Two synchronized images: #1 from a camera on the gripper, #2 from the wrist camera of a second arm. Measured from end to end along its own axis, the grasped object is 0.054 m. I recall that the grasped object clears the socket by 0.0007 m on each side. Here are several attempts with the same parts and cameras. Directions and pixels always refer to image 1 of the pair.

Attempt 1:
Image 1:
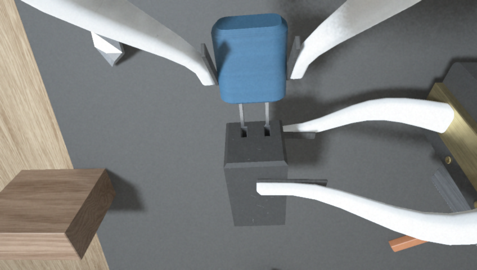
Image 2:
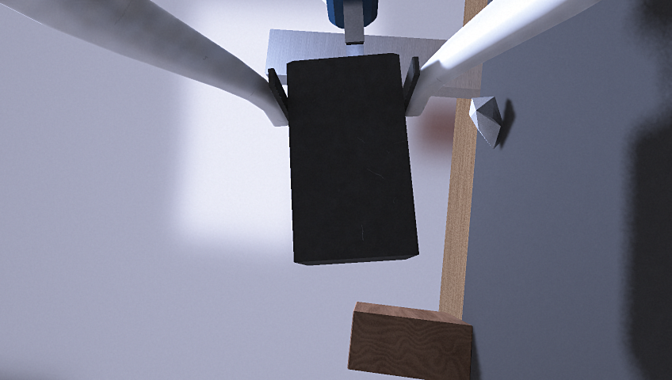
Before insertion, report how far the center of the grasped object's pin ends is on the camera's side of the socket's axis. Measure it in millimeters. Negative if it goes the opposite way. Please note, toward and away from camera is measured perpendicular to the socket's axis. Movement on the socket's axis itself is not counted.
2.4

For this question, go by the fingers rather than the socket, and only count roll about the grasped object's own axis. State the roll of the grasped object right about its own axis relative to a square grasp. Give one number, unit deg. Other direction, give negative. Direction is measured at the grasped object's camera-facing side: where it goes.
-1
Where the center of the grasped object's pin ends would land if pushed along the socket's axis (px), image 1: (255, 134)
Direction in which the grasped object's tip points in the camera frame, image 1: [0.08, 0.73, 0.68]

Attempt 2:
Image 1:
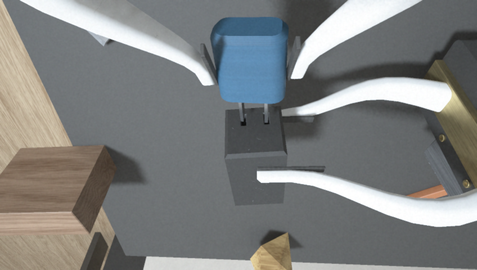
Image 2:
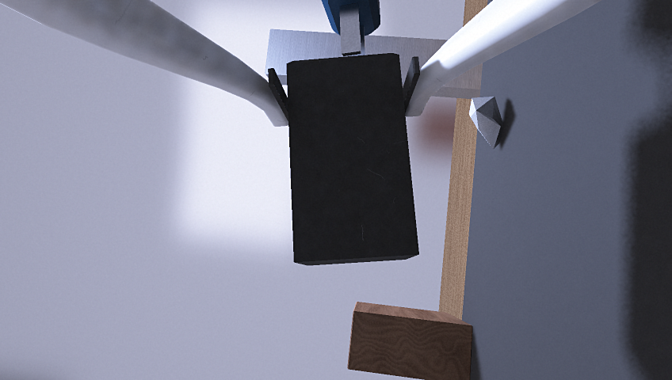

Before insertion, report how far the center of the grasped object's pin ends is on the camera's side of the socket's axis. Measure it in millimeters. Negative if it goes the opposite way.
2.9

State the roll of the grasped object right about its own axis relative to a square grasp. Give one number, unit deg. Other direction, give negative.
-9
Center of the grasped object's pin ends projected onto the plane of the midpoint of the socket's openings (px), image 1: (255, 123)
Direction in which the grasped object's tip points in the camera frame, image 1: [0.08, 0.62, 0.78]
